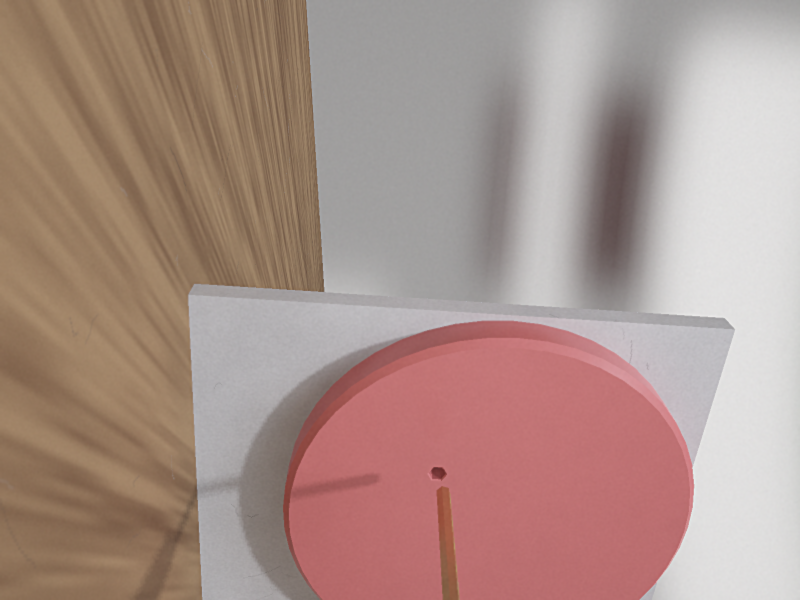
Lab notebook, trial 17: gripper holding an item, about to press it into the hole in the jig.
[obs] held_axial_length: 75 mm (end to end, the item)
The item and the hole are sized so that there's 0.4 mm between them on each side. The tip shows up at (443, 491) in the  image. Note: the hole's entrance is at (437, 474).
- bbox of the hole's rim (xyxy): [429, 467, 445, 480]
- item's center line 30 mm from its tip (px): (449, 575)
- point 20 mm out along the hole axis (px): (443, 531)
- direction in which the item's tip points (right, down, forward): [0.02, -0.29, 0.96]
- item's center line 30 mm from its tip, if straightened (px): (454, 593)
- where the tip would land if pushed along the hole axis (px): (440, 461)
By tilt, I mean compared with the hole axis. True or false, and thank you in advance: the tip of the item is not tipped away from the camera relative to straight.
False
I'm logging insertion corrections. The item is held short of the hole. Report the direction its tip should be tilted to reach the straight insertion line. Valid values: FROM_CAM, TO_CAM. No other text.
TO_CAM
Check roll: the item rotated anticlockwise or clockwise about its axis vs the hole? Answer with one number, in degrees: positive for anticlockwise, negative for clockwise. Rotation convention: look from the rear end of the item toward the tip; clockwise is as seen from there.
-12.5
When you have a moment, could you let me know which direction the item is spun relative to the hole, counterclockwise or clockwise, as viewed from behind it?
Clockwise
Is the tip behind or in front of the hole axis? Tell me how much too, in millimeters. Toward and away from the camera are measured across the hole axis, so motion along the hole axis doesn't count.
in front, 3.8 mm
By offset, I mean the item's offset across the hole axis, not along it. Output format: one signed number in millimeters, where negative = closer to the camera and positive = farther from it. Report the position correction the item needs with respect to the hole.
3.8
